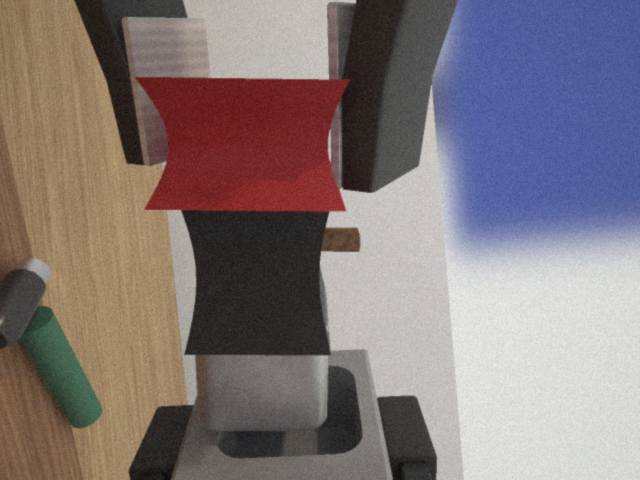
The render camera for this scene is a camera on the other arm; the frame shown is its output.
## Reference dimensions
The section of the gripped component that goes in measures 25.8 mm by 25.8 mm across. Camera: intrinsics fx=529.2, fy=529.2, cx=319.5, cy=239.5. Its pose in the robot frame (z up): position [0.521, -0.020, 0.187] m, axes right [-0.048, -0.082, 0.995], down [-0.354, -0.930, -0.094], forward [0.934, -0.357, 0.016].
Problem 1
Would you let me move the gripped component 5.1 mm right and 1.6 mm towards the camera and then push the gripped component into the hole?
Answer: No. Swing the gripped component's back end 3 degrees left and 6 degrees towards the camera, pivoting on its tip. Then make that move, and slide it straight in.
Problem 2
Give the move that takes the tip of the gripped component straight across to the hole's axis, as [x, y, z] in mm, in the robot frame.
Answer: [-1.2, -0.2, 5.2]
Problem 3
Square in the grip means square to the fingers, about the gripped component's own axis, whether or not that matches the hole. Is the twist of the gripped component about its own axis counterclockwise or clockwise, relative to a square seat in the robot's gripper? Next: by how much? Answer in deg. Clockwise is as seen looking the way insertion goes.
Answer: counterclockwise, 31 degrees
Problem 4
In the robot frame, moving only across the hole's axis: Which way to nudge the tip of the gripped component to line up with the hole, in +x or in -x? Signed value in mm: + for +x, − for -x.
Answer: -1.2
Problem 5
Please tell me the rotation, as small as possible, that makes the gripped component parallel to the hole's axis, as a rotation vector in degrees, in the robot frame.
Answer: [-3, 0, 6]
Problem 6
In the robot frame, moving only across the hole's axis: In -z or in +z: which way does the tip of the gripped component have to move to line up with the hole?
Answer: +z
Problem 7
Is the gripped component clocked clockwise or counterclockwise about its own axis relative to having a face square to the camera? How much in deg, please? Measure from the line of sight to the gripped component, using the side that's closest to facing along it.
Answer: clockwise, 5 degrees
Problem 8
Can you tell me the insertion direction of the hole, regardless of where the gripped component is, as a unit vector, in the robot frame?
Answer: [0.00, -1.00, -0.05]
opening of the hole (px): (291, 406)
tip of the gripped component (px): (266, 397)
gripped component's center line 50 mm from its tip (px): (263, 167)
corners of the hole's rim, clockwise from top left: (232, 369), (353, 364), (365, 452), (212, 459)
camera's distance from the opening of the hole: 12.1 cm
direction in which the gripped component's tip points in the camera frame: [-0.01, 0.97, 0.25]
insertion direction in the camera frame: [0.03, 0.93, 0.36]
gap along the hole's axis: 1.9 mm
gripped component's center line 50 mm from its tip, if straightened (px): (247, 172)
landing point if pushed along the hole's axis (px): (267, 404)
